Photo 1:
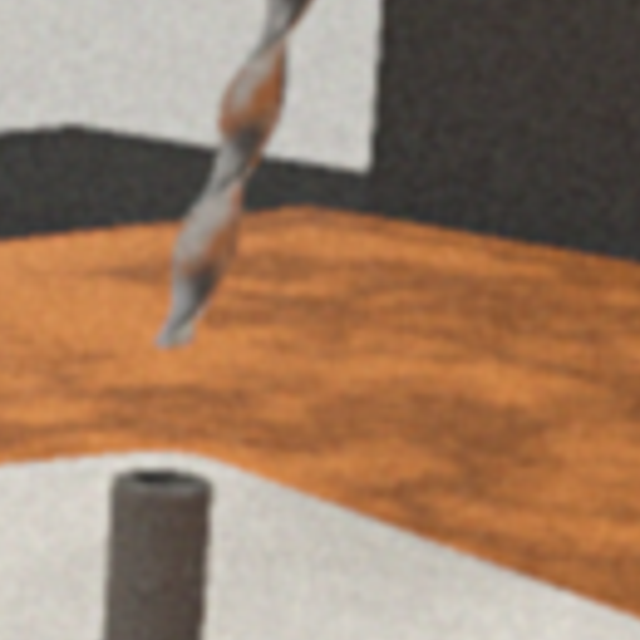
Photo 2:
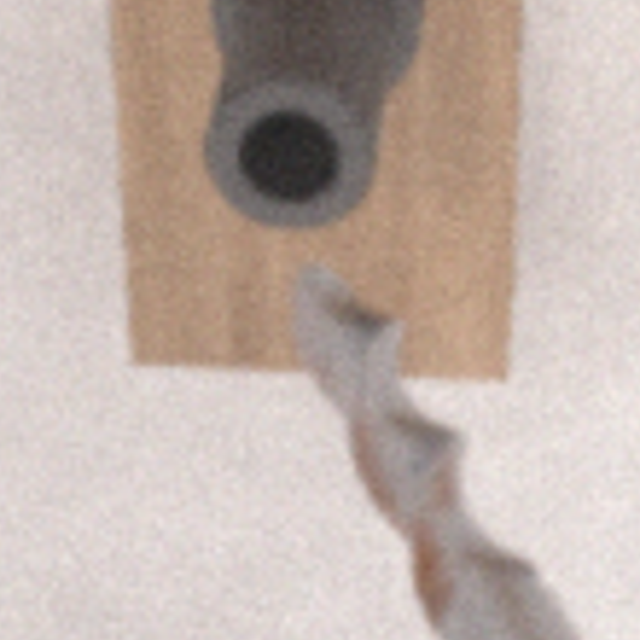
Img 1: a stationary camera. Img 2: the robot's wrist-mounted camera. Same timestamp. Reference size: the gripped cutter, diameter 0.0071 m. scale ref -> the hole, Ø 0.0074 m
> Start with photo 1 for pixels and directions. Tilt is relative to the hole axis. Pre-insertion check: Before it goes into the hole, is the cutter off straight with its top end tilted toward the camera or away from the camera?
Its top end is tilted 12° toward the camera.

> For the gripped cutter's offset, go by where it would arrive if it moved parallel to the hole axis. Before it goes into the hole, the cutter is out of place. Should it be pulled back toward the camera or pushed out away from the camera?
Pushed out

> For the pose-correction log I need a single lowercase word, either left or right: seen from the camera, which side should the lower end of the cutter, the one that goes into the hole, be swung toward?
right

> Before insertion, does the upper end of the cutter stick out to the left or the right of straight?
right

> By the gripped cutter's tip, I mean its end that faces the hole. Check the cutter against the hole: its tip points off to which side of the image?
Left
